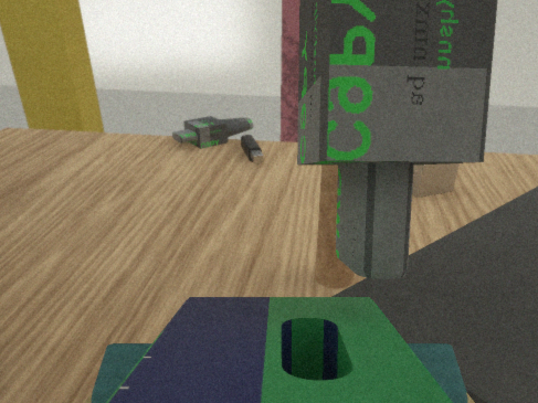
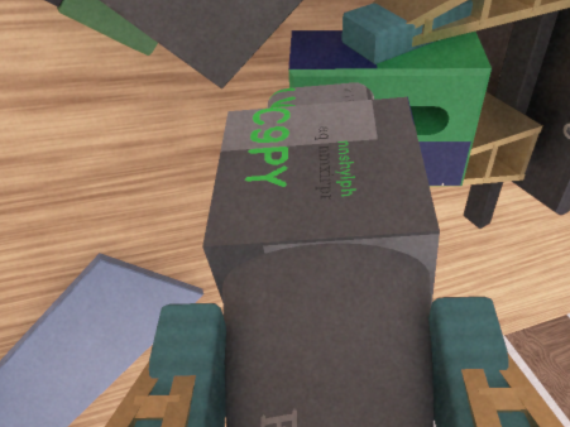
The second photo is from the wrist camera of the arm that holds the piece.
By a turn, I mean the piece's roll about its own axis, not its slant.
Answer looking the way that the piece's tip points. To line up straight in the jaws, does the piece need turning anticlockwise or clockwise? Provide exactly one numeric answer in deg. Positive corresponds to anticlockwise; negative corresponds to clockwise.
-3

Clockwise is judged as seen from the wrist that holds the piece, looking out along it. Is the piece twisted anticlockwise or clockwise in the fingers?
Anticlockwise
